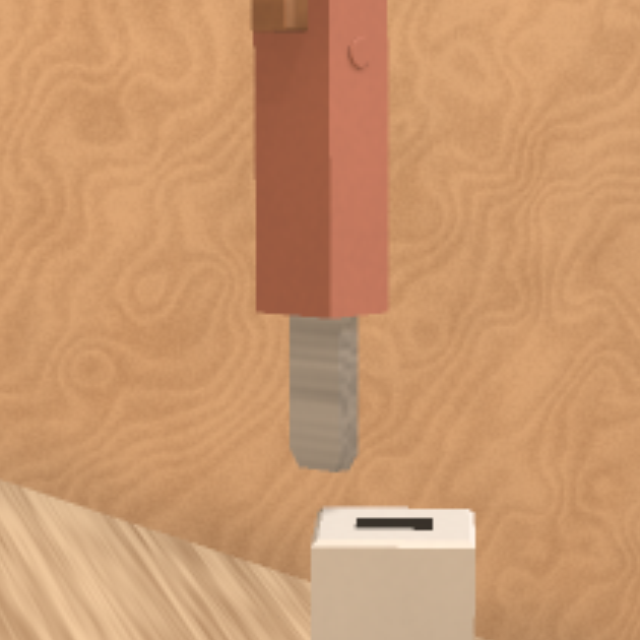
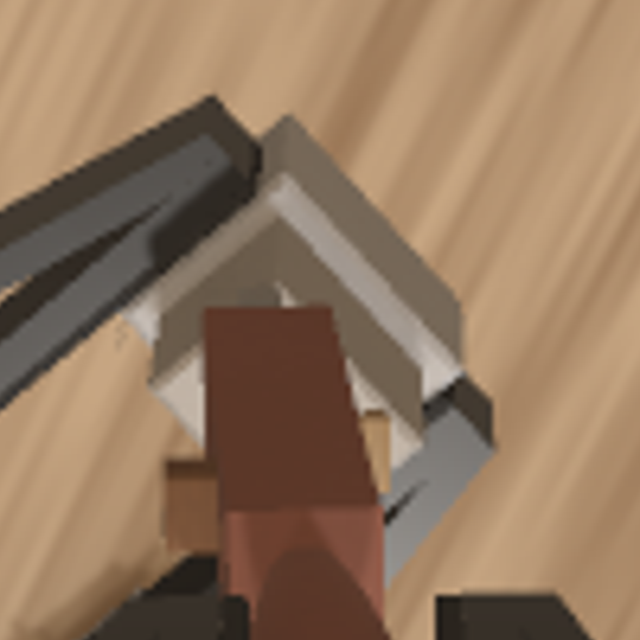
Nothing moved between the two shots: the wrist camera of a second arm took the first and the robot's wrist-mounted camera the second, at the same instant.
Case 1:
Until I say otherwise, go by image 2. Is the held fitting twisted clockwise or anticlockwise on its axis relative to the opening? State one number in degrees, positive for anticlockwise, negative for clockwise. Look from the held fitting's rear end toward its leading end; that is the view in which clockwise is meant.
-40
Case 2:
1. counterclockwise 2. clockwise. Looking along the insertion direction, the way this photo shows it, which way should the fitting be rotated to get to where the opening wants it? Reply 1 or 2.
1
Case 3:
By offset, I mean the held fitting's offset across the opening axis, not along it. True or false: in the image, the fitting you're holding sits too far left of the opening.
True
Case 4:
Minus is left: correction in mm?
1.7 mm
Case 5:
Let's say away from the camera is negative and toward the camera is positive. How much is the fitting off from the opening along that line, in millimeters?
+5.3 mm
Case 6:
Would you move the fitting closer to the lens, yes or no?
No
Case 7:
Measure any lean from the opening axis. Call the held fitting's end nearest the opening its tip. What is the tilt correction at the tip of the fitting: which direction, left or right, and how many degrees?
Right, 4°
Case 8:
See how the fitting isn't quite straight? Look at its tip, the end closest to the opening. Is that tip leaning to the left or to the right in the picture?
Left
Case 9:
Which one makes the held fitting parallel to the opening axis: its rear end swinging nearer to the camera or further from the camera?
further
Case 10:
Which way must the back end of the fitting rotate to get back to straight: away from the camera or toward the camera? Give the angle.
Away from the camera, 5°
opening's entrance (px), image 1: (394, 523)
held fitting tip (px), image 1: (324, 468)
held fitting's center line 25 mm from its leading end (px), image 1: (321, 98)
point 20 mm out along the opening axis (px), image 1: (397, 229)
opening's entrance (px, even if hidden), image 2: (285, 418)
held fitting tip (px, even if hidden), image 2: (258, 328)
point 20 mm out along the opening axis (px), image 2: (275, 567)
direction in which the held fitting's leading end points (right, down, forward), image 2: [-0.05, -0.13, 0.99]
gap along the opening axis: 3.0 mm
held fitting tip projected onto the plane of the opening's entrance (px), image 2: (259, 309)
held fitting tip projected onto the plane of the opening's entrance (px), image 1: (324, 511)
